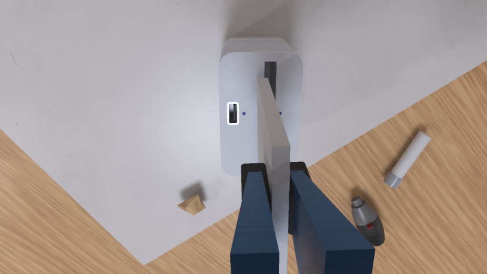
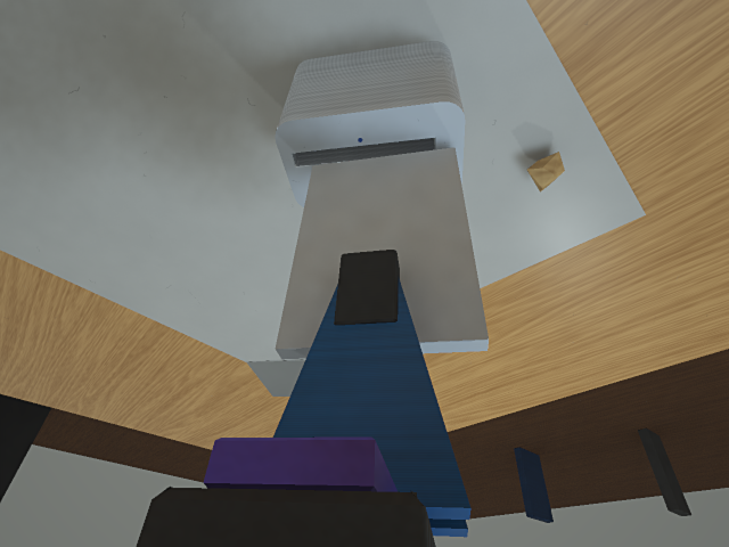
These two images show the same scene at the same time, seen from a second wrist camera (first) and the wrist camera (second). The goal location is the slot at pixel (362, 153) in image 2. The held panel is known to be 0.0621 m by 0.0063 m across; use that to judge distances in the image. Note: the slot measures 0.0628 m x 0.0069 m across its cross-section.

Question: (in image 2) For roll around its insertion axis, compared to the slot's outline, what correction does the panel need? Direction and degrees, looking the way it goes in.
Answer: Clockwise 2°
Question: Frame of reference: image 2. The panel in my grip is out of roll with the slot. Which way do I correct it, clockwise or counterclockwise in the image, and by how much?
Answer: Clockwise, by 2°.
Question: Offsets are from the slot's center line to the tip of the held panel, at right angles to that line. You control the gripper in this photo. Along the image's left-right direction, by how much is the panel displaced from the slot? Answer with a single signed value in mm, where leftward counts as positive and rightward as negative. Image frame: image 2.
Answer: -9.0 mm
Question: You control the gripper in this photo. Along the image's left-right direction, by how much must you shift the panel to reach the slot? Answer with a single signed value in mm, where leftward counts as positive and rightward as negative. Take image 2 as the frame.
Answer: +9.0 mm
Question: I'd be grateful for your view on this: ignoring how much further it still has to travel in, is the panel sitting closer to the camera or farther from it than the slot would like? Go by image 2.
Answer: farther
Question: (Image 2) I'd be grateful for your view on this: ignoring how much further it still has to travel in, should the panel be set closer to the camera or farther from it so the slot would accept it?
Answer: closer
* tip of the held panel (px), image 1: [262, 128]
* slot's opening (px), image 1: [269, 113]
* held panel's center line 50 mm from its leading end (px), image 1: [269, 166]
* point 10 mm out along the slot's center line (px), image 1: [270, 119]
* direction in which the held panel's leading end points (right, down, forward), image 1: [-0.02, -0.39, 0.92]
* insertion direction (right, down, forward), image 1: [-0.02, -0.39, 0.92]
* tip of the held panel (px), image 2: [382, 162]
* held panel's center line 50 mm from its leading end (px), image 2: [380, 244]
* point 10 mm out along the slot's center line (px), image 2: [361, 166]
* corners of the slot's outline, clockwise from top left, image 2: [291, 153], [435, 138], [435, 152], [295, 166]
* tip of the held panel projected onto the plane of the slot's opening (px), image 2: [382, 158]
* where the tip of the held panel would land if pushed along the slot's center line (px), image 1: [262, 126]
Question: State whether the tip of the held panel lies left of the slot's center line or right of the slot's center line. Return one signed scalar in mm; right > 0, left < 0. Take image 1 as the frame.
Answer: -5.8
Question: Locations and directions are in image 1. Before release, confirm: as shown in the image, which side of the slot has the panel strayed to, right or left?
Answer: Left
